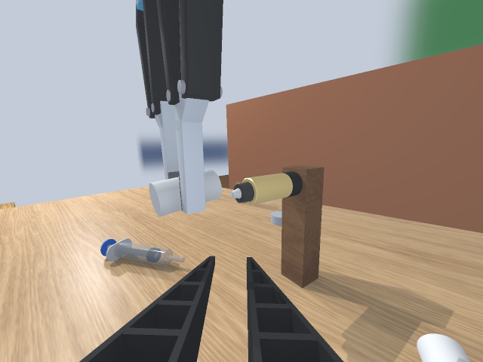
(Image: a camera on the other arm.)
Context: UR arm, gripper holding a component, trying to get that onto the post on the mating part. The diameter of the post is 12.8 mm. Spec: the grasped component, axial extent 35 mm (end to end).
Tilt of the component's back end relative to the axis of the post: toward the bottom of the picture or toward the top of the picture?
Down
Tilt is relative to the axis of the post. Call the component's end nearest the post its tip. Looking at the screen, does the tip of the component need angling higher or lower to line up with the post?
Lower
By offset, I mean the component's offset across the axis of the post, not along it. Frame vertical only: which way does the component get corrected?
Toward the bottom
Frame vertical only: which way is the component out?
Toward the top
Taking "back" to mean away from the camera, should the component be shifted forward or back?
forward
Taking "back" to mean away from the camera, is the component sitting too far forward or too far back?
too far back
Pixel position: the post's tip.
(232,194)
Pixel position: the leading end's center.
(214,184)
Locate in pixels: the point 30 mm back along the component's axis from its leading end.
(164,197)
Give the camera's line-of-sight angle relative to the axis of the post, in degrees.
59°
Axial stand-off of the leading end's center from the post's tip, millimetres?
7.7 mm
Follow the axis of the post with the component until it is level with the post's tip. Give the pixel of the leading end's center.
(225,182)
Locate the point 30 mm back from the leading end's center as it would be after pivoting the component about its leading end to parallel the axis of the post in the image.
(163,191)
